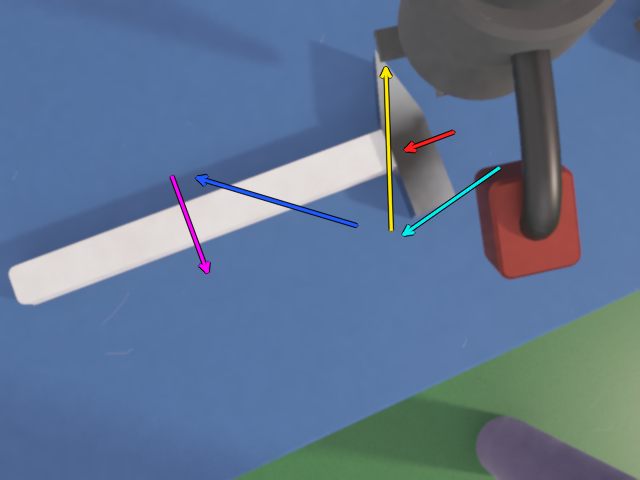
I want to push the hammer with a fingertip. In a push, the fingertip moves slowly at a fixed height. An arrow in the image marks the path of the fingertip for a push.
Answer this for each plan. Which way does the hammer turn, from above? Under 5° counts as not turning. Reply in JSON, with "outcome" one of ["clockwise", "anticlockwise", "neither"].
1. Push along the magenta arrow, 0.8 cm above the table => {"outcome": "anticlockwise"}
